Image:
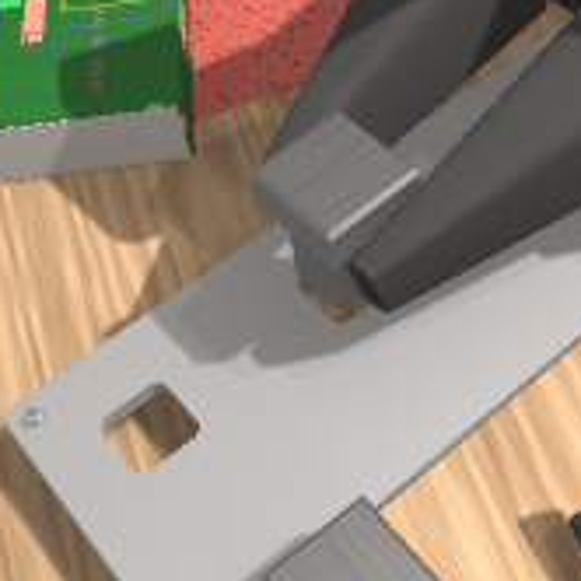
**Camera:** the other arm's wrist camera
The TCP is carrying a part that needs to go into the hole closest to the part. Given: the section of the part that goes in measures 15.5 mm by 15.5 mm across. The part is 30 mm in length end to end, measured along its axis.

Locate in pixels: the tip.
(343, 270)
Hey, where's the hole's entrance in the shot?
(343, 283)
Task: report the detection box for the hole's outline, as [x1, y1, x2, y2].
[291, 242, 396, 328]
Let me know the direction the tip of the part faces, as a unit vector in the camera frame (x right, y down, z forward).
[0.08, 0.50, 0.86]
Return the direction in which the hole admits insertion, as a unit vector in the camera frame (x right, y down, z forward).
[0.08, 0.51, 0.86]
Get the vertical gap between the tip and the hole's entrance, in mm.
8 mm
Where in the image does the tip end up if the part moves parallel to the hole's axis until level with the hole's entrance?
(345, 291)
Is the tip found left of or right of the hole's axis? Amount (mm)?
0 mm
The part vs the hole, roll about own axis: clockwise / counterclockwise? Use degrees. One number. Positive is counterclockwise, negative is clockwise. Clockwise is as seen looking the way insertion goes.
1
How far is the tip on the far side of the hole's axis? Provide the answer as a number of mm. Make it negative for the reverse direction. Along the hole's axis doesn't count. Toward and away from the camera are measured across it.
-2
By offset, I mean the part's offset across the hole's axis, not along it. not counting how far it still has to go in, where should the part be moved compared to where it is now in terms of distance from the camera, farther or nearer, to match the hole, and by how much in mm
farther, 2 mm
